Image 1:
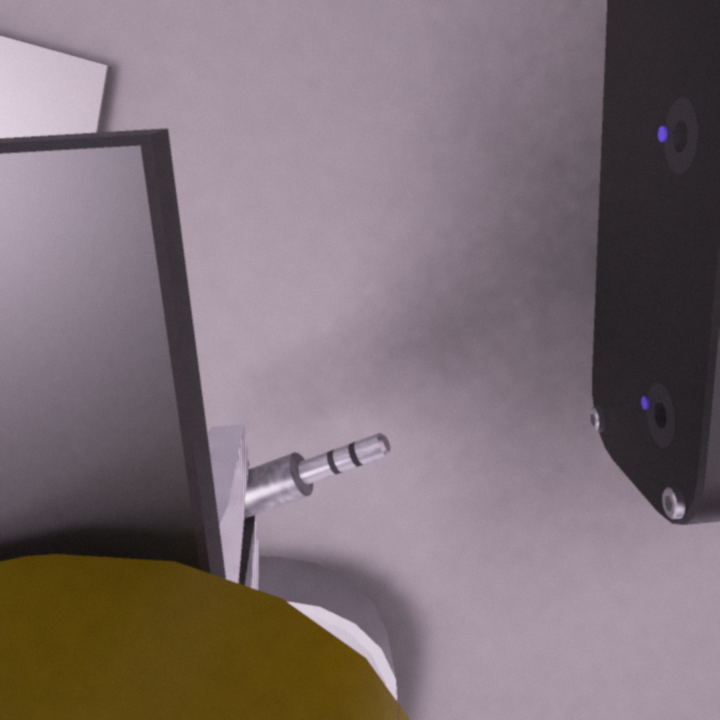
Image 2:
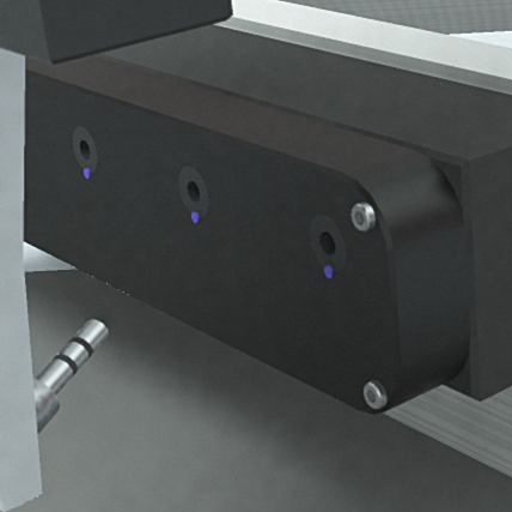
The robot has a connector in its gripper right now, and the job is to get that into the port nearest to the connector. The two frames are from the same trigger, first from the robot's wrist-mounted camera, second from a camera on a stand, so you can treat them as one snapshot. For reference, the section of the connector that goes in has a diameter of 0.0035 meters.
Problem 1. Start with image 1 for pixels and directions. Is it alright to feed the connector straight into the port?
No. Tilt the connector's tail end 14° up in the image and 25° towards the camera, pivoting on its tip. Shift the connector 0.5 mm up in the image. Then guide it straight in.
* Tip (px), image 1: (386, 443)
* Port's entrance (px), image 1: (660, 415)
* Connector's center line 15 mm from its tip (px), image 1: (295, 476)
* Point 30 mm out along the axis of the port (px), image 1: (454, 433)
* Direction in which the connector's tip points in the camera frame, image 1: [0.88, -0.35, -0.32]
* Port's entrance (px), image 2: (327, 243)
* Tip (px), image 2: (99, 327)
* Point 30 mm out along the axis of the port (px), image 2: (159, 302)
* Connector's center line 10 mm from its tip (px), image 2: (55, 375)
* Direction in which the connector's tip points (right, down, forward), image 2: [0.31, -0.51, 0.80]
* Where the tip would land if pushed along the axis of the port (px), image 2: (330, 245)
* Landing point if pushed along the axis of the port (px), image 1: (659, 418)
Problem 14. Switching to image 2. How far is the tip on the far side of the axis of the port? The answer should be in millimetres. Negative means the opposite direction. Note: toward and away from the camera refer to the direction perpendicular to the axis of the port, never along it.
-0.5
